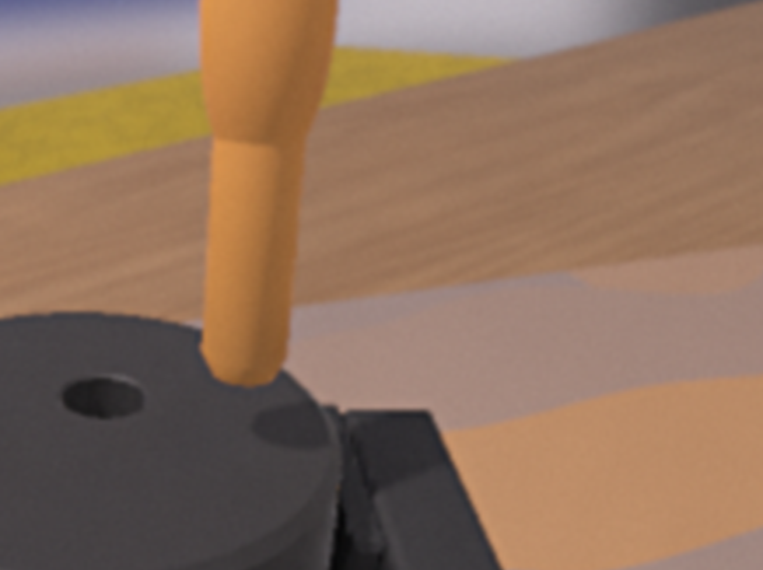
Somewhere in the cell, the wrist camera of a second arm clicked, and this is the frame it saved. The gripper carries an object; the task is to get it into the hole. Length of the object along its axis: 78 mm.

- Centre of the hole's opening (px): x=103, y=395
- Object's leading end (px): x=243, y=373
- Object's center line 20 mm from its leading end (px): x=262, y=90
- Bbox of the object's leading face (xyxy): [212, 361, 274, 385]
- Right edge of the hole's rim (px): x=145, y=397
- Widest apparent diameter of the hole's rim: 84 px
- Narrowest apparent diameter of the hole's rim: 42 px
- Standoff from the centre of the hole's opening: 5.5 mm
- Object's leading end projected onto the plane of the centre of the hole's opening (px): x=237, y=438
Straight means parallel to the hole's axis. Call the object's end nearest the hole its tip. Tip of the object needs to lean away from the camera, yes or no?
Yes
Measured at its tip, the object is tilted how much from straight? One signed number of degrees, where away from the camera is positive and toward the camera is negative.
-5.0°
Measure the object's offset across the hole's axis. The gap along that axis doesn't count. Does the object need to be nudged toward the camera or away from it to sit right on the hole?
Away from it
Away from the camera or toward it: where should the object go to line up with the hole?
Away from it
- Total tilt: 5.0 degrees
